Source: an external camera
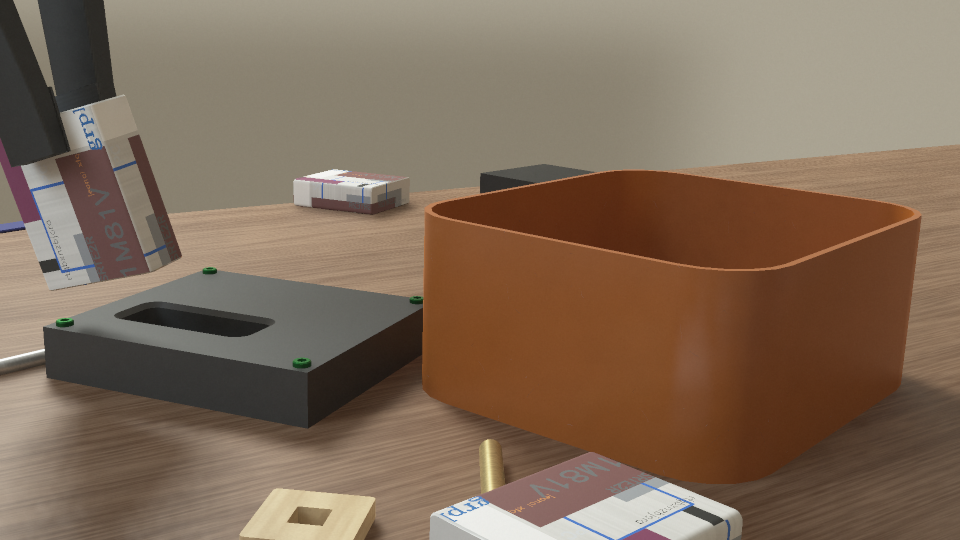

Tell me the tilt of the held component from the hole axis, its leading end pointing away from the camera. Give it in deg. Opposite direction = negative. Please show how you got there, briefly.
If it were straight, the held component would be seen about 76° from end-on
It's seen about 82° from end-on
Its top leans 82 - 76 = 6° away from the camera, so its leading end points towards the camera
So: -6
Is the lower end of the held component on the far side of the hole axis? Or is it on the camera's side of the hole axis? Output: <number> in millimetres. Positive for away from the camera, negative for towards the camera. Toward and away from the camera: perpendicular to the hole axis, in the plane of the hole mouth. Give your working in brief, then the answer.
Leading end at (115, 274), hole at (194, 318)
Gap along the axis ≈ 21.4 mm
Pushed straight in, it lands at (118, 330)
Its miss has a component of 7.6 px towards the camera
Scale that way ≈ 0.75 px/mm
Offset = 7.6 / 0.75 = 10.1 mm
So: -10.1
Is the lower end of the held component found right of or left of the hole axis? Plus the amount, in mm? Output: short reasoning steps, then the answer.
Leading end at (115, 274), hole at (194, 318)
Gap along the axis ≈ 21.4 mm
Pushed straight in, it lands at (118, 330)
Its miss has a component of 76.5 px left
Scale that way ≈ 2.73 px/mm
Offset = 76.5 / 2.73 = 28.0 mm
So: left, 28.0 mm
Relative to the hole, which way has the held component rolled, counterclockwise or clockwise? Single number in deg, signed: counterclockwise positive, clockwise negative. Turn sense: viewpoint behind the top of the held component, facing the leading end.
-3
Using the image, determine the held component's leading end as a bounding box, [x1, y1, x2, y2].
[48, 256, 183, 291]
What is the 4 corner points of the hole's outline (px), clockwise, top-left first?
(113, 316), (152, 301), (275, 320), (240, 336)
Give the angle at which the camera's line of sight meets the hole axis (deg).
74°
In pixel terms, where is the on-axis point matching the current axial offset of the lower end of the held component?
(192, 264)
